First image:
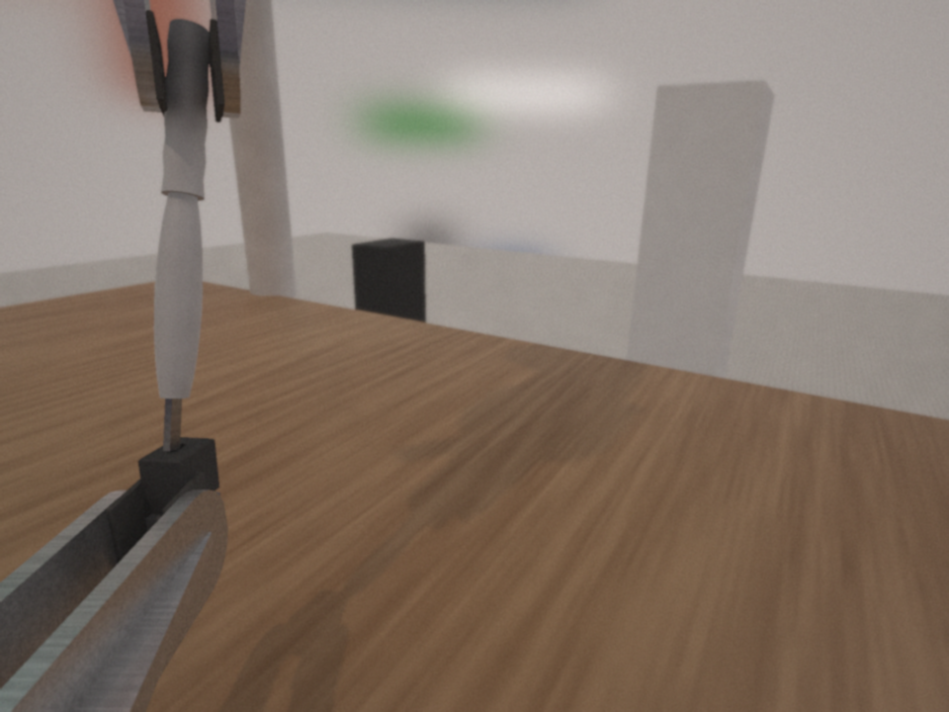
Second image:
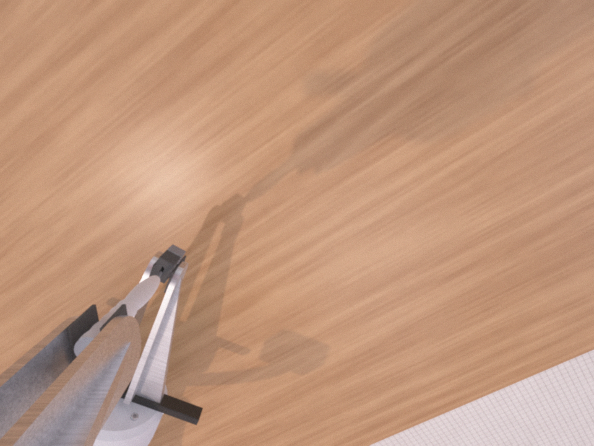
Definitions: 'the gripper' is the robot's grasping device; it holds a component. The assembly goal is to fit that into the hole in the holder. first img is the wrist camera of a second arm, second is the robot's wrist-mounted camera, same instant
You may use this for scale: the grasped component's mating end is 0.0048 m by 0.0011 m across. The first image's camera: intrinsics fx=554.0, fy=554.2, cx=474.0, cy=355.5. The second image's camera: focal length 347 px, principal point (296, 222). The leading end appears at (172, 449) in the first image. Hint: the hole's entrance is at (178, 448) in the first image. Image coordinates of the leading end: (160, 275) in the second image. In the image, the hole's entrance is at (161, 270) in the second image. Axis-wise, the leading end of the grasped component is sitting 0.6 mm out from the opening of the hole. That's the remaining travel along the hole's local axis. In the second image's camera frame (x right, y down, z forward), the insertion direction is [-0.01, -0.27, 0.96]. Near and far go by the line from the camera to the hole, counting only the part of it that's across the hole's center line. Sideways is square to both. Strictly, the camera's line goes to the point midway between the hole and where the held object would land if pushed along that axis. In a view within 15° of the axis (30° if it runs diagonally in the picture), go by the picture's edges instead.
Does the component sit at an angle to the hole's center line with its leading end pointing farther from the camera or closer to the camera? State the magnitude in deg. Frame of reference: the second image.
12° farther
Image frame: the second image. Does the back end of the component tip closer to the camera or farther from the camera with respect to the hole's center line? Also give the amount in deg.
12° closer
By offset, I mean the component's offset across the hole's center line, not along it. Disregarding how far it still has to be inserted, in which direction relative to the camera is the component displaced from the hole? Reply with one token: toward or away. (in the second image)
away
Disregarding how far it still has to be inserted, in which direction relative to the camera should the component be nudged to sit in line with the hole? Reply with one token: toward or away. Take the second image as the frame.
toward
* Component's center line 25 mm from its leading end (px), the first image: (177, 334)
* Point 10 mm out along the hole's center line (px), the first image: (172, 404)
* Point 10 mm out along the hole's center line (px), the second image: (154, 278)
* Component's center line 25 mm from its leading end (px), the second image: (147, 287)
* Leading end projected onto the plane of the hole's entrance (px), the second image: (160, 274)
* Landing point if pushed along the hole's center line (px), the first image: (172, 452)
